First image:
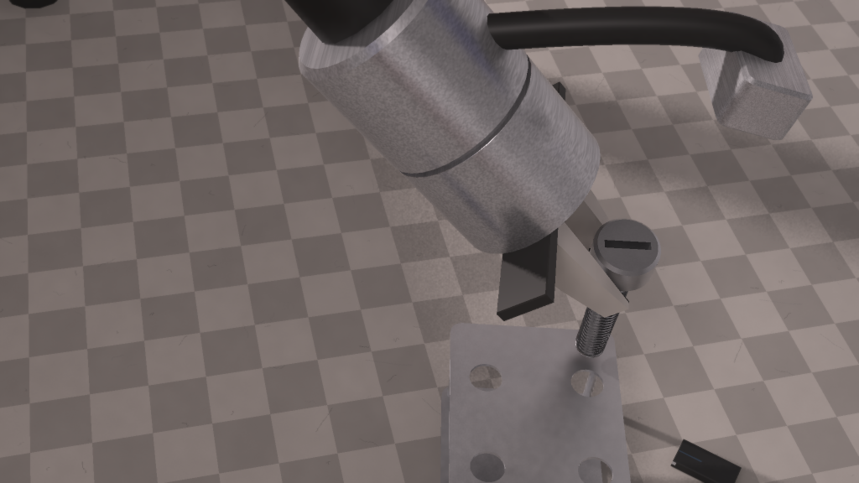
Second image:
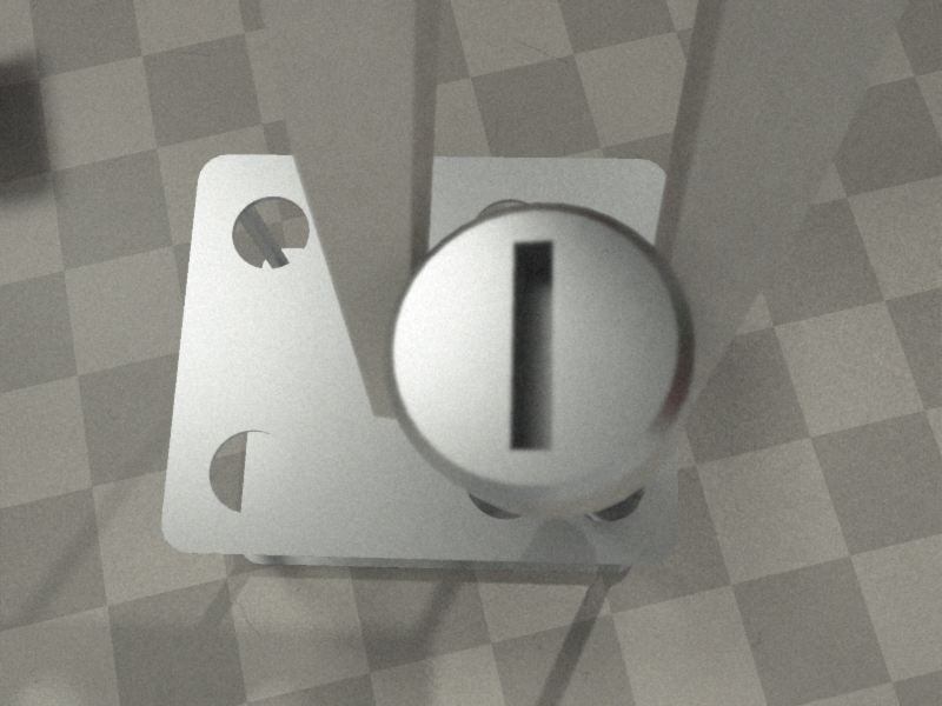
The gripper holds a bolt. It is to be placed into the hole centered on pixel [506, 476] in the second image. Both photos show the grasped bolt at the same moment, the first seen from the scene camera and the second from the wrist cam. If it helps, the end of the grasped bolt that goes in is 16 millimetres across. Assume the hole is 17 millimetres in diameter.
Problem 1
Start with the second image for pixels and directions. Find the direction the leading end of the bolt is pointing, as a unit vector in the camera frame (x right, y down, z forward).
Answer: [0.21, 0.26, 0.94]

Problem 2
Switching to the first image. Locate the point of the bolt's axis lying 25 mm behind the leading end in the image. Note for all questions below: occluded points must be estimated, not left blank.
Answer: (598, 322)

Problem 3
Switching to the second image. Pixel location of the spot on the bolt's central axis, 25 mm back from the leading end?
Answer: (594, 461)

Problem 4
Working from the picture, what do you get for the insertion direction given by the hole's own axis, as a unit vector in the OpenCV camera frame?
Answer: [0.03, 0.25, 0.97]

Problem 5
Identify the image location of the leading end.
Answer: (605, 481)

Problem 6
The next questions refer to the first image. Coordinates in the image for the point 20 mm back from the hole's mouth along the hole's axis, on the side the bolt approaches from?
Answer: (594, 359)

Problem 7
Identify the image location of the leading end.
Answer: (589, 344)

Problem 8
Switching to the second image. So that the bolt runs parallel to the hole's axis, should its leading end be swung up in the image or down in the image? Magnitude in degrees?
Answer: 1 degree up

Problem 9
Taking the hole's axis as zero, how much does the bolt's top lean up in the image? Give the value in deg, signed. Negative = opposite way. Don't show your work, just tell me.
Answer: 1

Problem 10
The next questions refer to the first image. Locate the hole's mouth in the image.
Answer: (587, 383)

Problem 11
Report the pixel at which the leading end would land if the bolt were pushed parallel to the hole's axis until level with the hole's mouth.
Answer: (587, 353)

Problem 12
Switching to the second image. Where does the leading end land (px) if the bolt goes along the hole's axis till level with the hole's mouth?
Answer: (601, 486)

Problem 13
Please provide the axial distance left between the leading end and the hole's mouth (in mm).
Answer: 7.3

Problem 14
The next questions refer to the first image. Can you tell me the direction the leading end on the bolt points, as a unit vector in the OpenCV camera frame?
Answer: [-0.06, 0.53, 0.85]

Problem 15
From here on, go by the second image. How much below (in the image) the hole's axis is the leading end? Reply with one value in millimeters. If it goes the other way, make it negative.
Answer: 1.9

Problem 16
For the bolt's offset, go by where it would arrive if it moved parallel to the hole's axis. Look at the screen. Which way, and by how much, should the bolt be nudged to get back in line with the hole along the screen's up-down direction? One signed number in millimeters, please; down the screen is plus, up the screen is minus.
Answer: -1.9 mm

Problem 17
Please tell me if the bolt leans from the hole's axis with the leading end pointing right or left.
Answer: Right

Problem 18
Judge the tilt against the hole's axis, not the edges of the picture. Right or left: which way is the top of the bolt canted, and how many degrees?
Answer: Left, 10 degrees
